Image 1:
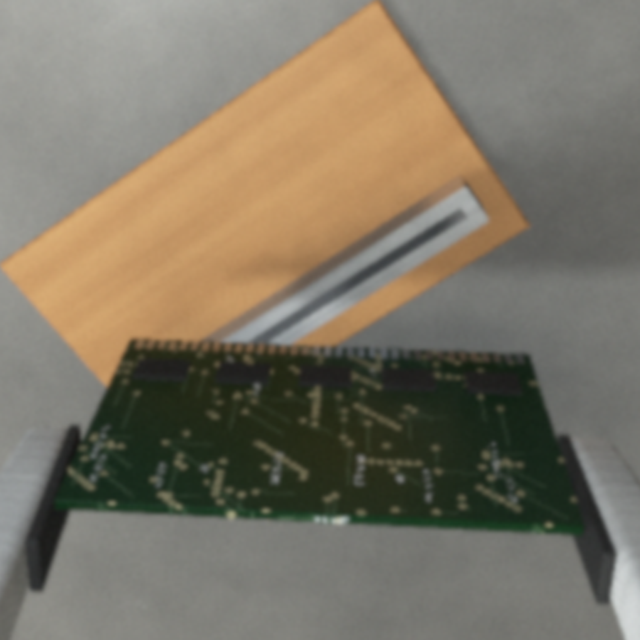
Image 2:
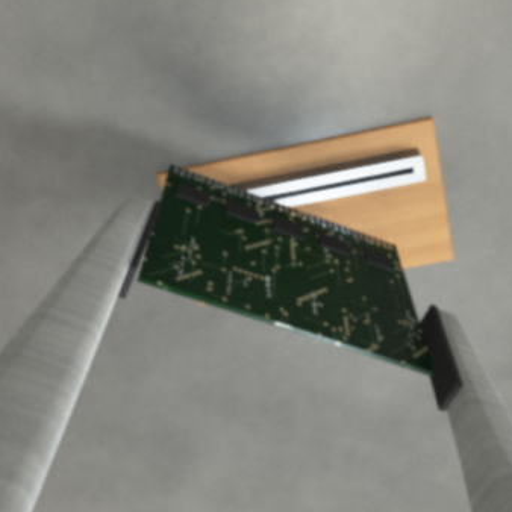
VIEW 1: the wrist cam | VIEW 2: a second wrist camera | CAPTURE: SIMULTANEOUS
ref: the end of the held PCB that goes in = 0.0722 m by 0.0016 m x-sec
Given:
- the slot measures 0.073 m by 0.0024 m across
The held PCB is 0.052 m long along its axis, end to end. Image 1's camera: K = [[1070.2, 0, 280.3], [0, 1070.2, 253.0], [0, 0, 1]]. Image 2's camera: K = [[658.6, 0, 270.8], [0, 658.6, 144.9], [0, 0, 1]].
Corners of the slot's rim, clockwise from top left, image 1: (153, 400), (457, 209), (464, 219), (161, 409)
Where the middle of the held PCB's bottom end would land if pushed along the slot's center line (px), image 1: (326, 315)
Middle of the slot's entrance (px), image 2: (298, 192)
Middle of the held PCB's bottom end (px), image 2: (285, 207)
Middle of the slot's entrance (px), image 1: (302, 313)
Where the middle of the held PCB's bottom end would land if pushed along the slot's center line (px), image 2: (285, 186)
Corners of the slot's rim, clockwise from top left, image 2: (189, 210), (411, 167), (412, 173), (191, 216)
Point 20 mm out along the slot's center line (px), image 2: (299, 224)

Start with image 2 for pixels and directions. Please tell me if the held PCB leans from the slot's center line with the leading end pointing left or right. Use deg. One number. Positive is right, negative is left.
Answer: -2

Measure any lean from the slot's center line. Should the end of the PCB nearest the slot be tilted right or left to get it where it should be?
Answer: right

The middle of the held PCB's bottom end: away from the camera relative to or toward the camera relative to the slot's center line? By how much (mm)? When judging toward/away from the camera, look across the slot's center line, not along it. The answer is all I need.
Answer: Toward, 2.2 mm

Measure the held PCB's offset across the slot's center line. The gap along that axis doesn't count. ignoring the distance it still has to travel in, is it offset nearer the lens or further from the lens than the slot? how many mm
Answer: nearer the lens, 2.2 mm

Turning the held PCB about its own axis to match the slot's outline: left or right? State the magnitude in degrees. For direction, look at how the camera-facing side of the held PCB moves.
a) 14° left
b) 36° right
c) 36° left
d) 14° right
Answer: c

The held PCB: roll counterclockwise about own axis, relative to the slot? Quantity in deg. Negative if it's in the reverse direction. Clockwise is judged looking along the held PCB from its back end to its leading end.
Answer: -36

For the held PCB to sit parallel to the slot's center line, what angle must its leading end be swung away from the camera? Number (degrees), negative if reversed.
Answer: 3

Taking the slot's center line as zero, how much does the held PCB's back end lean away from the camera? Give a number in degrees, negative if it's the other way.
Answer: 3
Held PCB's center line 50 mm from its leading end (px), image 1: (315, 509)
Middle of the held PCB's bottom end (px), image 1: (327, 349)

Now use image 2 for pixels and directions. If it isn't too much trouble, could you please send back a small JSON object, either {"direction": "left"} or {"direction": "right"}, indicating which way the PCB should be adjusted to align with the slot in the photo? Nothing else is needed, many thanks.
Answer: {"direction": "right"}
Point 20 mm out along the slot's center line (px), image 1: (301, 364)
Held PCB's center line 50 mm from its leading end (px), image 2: (291, 323)

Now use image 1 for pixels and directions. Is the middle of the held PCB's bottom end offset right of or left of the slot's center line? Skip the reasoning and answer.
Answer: Right

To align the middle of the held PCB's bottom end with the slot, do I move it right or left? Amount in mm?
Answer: Left, 4.6 mm
